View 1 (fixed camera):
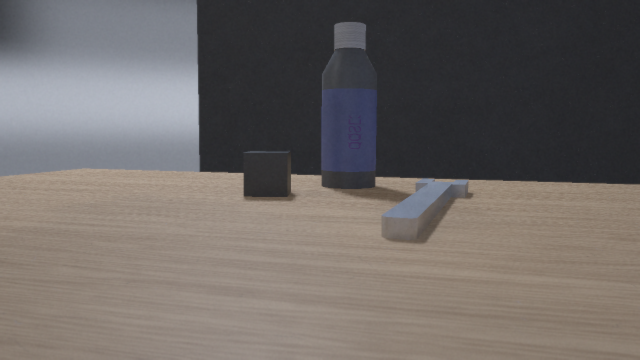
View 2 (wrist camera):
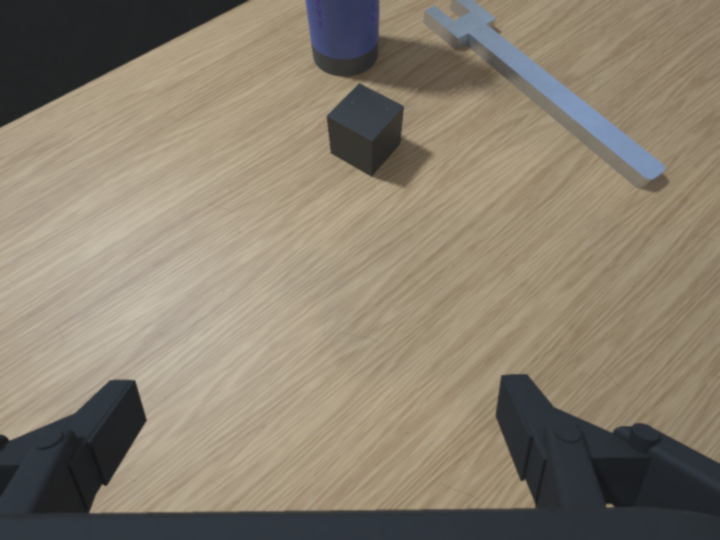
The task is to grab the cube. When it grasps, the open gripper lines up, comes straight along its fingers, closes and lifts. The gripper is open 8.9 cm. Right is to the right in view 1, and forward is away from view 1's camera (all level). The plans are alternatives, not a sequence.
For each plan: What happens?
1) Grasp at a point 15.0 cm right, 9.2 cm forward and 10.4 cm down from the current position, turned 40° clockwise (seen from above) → It's held firmly, and lifts cleanly.
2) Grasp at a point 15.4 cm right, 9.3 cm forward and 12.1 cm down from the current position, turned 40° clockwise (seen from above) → A finger hits the table on the way in.
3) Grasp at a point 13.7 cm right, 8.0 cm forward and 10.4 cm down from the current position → It slips out as the fingers close.
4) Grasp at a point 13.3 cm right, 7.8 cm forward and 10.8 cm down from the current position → It slips out as the fingers close.
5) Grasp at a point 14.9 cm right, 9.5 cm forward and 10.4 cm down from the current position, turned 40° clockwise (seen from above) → It's held firmly, and lifts cleanly.
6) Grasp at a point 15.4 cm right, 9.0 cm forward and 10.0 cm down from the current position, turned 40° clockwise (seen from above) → It's held firmly, and lifts cleanly.
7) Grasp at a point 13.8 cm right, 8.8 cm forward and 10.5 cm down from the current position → It slips out as the fingers close.
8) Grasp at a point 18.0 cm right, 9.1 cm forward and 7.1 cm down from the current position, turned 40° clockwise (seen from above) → The fingers miss it, and close on air.
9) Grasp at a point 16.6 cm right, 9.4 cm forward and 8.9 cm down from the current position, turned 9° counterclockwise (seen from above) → It's held firmly, and lifts cleanly.
